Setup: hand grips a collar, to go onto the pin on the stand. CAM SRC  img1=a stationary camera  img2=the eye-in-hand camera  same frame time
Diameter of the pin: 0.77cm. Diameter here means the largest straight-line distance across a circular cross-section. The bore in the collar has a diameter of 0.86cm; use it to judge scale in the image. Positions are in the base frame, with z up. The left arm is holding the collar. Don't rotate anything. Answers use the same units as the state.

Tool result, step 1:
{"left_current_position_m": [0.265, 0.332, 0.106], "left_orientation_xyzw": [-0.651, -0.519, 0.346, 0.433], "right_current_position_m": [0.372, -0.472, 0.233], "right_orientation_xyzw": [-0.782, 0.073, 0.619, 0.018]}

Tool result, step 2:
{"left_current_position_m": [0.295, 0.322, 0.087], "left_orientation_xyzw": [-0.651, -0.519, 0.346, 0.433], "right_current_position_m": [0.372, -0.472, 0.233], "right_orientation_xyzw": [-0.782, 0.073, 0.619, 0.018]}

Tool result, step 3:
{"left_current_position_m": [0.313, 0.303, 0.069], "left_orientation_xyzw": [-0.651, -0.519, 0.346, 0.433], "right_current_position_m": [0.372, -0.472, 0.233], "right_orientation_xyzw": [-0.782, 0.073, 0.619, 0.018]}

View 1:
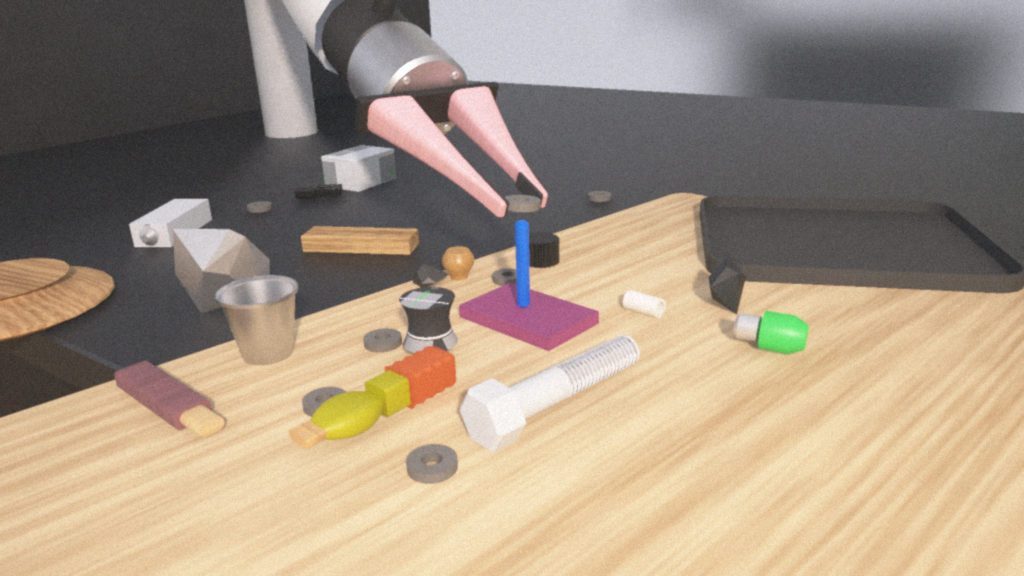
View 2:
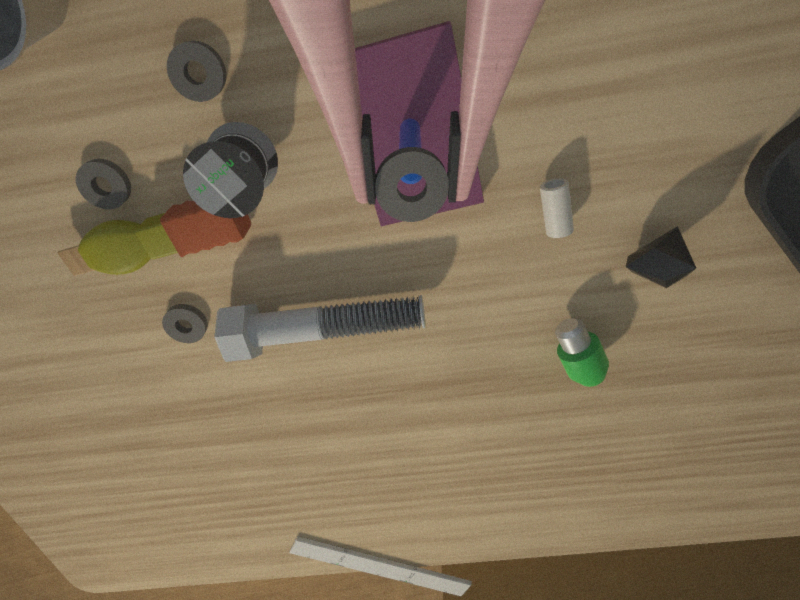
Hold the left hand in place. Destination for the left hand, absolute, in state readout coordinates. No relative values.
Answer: [0.313, 0.303, 0.069]
